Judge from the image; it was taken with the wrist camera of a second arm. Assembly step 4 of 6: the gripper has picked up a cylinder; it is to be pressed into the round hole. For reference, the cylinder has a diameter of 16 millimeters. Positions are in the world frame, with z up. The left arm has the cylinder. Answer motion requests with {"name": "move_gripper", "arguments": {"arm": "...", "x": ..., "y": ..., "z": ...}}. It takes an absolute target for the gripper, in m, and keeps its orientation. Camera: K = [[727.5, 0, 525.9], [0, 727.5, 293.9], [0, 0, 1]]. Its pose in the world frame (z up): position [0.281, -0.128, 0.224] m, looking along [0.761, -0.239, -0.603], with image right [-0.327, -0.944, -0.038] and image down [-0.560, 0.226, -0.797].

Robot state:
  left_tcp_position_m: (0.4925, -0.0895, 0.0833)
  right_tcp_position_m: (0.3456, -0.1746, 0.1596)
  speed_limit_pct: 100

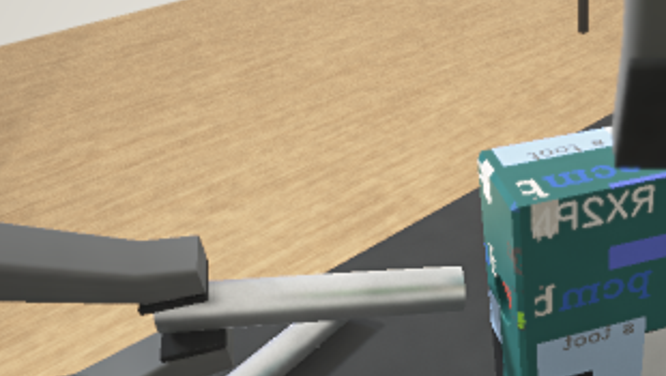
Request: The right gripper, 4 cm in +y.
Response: {"name": "move_gripper", "arguments": {"arm": "right", "x": 0.3456, "y": -0.1346, "z": 0.1596}}
